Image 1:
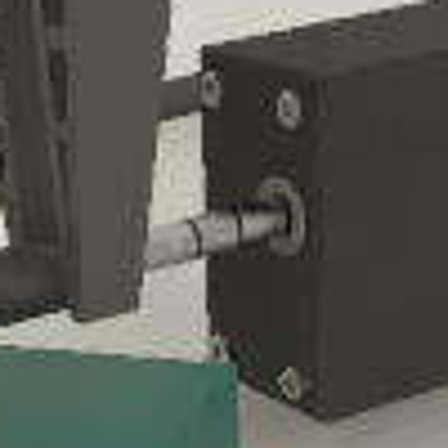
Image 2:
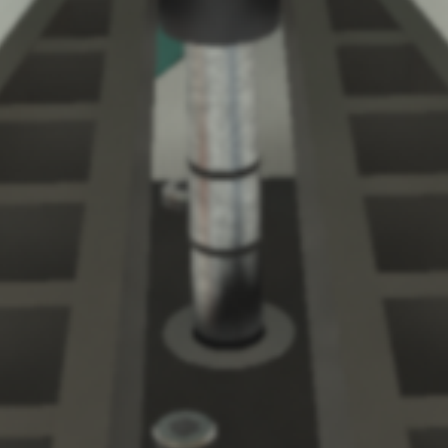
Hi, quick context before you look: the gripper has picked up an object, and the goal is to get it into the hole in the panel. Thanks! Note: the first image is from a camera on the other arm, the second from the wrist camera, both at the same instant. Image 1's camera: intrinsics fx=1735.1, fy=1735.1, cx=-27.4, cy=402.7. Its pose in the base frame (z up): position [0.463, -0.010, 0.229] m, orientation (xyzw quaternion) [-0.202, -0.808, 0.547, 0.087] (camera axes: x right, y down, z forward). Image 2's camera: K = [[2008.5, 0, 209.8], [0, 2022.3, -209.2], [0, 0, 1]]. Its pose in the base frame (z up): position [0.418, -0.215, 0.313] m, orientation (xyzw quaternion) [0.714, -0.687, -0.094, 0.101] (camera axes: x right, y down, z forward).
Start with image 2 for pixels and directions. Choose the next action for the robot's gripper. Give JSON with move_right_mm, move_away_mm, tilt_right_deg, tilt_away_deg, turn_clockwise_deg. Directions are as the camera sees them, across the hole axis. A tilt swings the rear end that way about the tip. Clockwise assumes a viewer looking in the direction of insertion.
{"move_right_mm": 0.0, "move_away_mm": 0.0, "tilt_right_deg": 0, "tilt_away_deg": 0, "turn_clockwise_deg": 0}
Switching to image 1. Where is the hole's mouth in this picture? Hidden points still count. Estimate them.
(280, 215)
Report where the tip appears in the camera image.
(279, 216)
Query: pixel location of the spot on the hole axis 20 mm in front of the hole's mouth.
(170, 244)
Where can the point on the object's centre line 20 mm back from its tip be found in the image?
(169, 244)
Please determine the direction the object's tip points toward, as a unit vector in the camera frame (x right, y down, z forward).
[0.87, -0.25, 0.42]
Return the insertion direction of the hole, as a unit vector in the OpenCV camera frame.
[0.87, -0.25, 0.42]
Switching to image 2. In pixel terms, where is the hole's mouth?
(228, 332)
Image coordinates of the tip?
(228, 330)
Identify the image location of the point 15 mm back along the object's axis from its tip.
(224, 180)
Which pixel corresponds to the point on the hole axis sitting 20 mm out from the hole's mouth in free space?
(223, 130)
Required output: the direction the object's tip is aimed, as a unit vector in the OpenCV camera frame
[0.03, 0.96, 0.27]
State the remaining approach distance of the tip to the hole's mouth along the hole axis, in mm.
0 mm
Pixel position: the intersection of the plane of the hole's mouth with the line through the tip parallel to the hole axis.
(228, 332)
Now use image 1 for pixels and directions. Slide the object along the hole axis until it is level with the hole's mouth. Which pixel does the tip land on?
(280, 215)
